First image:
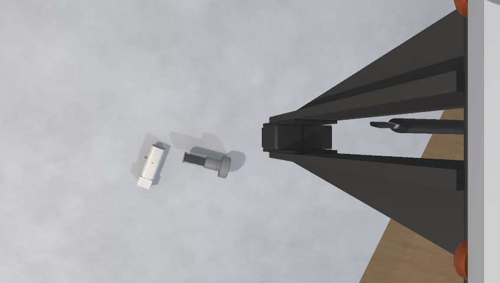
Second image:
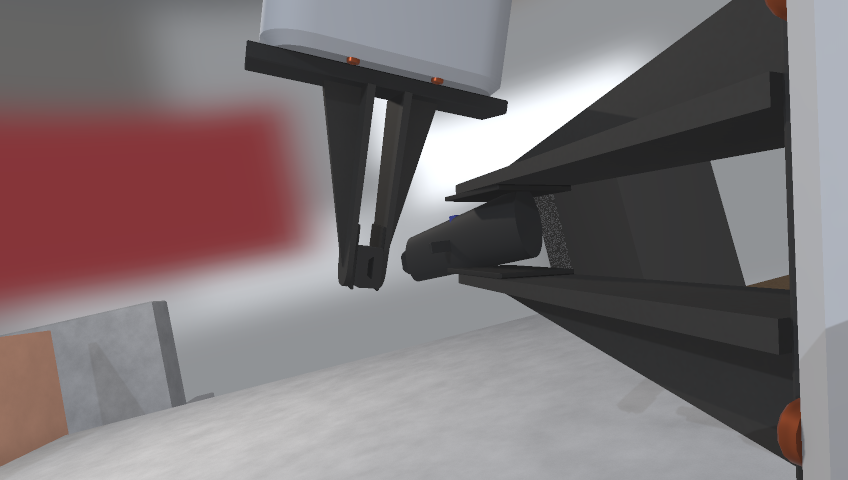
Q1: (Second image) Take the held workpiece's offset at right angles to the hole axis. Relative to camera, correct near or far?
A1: Near
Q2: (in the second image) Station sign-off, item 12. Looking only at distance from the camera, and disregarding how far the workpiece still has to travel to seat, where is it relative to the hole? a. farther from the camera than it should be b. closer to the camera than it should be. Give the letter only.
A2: a
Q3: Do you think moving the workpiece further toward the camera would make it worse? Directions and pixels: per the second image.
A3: No
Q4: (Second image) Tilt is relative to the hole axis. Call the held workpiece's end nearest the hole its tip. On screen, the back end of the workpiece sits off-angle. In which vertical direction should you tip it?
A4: Down
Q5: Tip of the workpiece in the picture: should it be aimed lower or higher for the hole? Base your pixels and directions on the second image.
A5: higher
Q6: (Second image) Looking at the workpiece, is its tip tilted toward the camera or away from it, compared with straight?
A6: away
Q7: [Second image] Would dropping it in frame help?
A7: Yes
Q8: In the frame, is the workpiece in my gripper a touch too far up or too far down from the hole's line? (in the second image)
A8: up
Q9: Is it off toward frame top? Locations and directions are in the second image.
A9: Yes
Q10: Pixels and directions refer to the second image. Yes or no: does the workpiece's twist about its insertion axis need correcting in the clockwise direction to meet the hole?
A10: Yes
